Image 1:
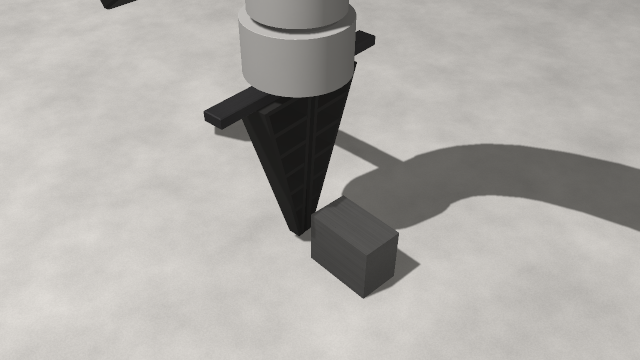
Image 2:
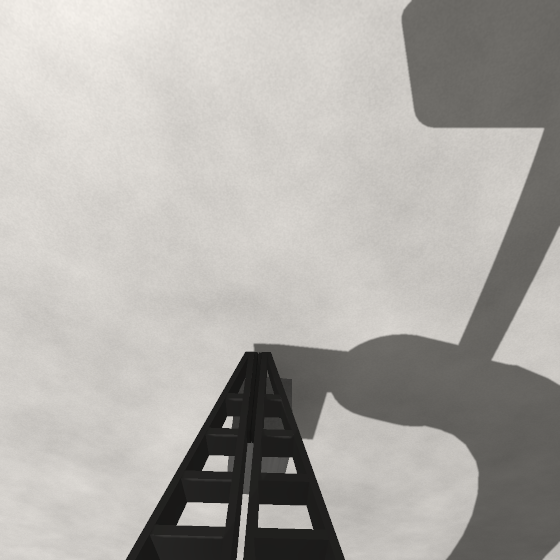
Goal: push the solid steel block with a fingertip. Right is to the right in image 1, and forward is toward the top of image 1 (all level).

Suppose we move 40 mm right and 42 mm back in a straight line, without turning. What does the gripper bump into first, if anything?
The solid steel block
